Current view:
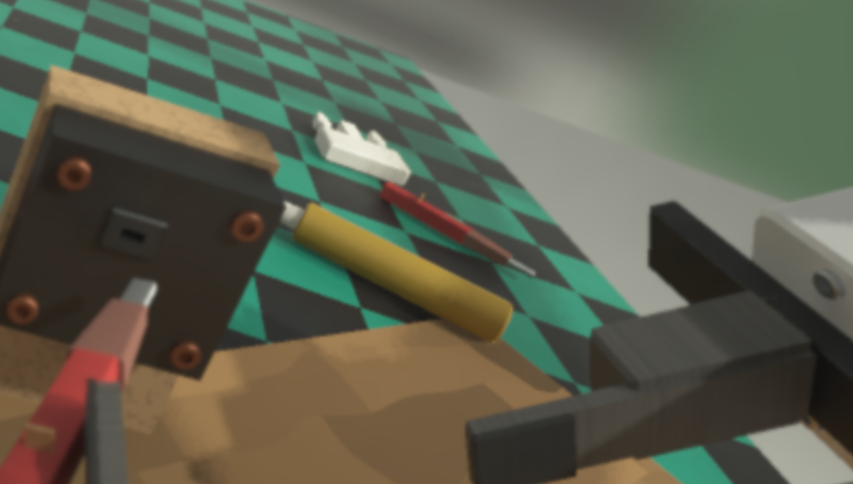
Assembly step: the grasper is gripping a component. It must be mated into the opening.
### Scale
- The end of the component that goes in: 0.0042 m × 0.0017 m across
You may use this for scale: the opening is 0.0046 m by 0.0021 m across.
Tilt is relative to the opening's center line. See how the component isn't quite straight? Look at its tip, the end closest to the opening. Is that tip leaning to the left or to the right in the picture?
Right
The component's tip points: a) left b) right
b
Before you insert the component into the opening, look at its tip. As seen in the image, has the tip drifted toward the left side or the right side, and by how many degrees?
The right side, 18 degrees
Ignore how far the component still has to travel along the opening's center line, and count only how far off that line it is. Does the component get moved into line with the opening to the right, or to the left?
left
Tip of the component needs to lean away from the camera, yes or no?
No
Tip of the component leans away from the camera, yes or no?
Yes
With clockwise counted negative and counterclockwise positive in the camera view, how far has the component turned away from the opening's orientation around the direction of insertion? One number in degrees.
+19°
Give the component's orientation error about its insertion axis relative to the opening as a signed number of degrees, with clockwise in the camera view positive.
-19°
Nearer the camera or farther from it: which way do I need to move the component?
Nearer the camera.
